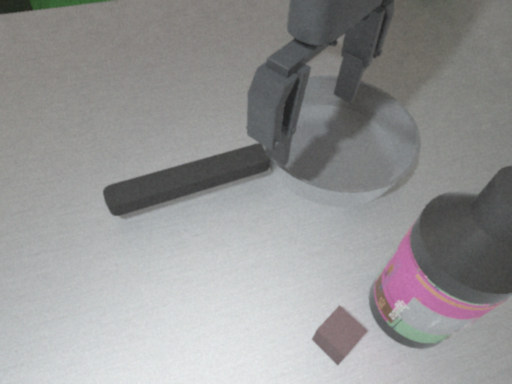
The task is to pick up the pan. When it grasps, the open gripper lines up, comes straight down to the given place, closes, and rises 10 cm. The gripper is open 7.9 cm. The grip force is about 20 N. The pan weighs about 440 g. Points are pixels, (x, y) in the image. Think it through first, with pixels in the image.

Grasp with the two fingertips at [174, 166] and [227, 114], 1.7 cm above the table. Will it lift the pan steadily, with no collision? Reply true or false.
Way in: a finger hits the pan at [175, 166].
Answer: false
